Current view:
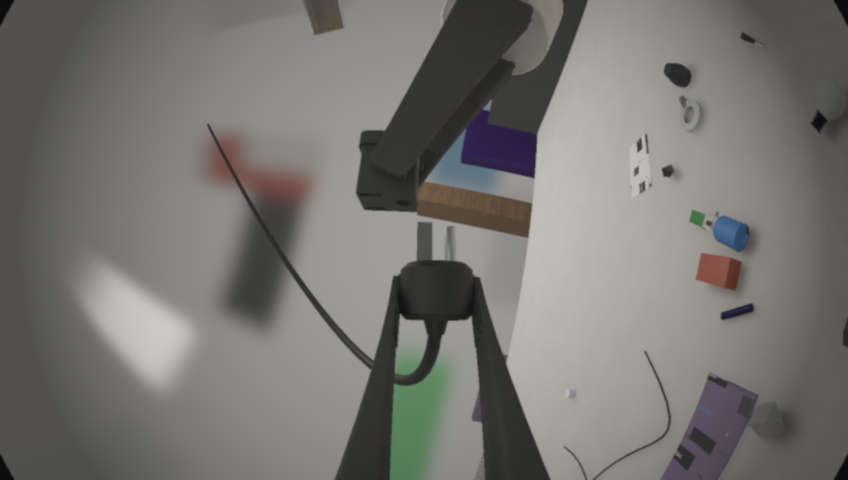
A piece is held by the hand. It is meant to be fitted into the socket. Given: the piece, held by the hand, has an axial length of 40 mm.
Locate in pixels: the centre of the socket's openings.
(387, 202)

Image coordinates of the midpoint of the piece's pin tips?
(436, 226)

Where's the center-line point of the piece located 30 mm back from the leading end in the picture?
(436, 296)

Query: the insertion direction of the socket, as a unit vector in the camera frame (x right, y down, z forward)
[0.04, -0.96, 0.26]

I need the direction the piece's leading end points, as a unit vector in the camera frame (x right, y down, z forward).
[0.02, -0.97, 0.26]

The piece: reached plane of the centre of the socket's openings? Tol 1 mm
yes

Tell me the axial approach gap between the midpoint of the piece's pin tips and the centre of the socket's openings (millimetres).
0.4 mm

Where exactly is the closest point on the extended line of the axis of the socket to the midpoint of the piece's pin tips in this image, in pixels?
(387, 203)

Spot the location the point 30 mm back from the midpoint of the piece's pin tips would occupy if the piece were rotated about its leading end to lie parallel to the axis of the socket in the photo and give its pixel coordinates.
(434, 296)

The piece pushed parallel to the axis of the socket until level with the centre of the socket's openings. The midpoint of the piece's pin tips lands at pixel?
(436, 226)

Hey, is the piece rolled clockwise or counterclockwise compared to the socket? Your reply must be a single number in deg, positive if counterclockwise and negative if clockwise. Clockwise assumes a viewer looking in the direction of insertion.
0

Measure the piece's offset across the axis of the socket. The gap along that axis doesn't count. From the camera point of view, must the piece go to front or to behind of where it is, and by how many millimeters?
To front, 24.2 mm

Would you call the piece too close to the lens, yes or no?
No

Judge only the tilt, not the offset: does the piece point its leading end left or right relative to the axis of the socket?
left

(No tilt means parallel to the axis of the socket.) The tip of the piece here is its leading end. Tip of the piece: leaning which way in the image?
Left
